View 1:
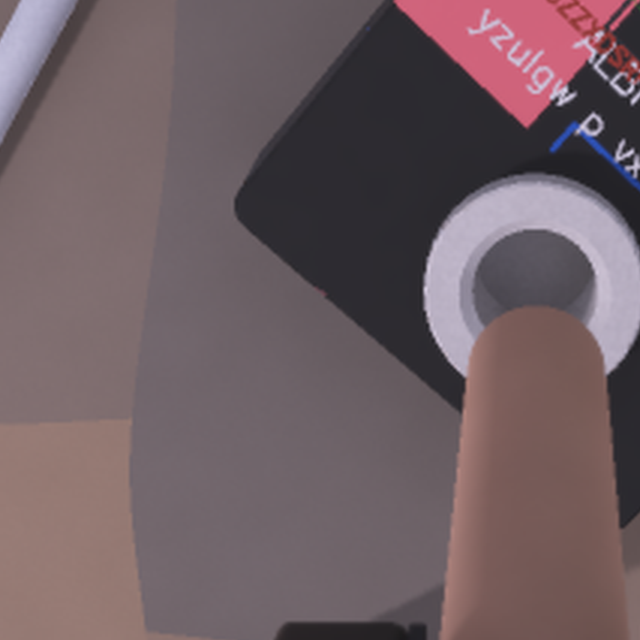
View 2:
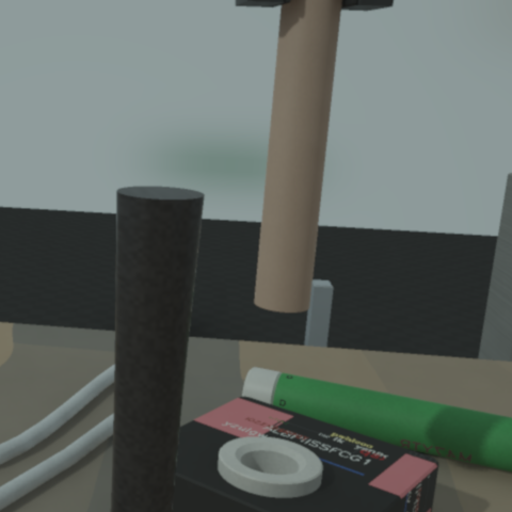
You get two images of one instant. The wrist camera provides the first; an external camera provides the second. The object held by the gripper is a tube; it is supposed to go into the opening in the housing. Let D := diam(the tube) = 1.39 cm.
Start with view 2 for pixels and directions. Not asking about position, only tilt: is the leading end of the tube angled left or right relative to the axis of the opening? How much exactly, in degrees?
0°
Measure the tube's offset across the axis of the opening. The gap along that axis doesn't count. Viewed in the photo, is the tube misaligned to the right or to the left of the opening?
Left
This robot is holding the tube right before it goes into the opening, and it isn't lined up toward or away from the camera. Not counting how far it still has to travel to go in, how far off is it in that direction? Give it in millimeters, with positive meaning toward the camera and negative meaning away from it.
-4 mm
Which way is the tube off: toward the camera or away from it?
Away from the camera, 4 mm.
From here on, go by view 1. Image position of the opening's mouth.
(535, 296)
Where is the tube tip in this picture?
(536, 373)
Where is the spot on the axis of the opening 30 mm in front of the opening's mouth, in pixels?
(534, 380)
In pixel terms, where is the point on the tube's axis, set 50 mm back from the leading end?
(535, 592)
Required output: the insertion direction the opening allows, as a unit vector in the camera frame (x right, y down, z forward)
[0.00, -0.51, 0.86]
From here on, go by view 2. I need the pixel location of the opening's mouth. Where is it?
(270, 457)
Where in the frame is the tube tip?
(281, 304)
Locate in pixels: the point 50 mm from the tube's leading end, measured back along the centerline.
(301, 107)
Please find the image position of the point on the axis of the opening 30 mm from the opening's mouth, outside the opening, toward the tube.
(281, 350)
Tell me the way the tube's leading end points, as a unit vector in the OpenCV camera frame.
[-0.04, 0.97, 0.24]
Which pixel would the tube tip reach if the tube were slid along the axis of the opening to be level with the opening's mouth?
(267, 450)
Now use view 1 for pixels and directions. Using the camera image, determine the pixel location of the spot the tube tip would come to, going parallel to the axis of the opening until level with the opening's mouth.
(537, 258)
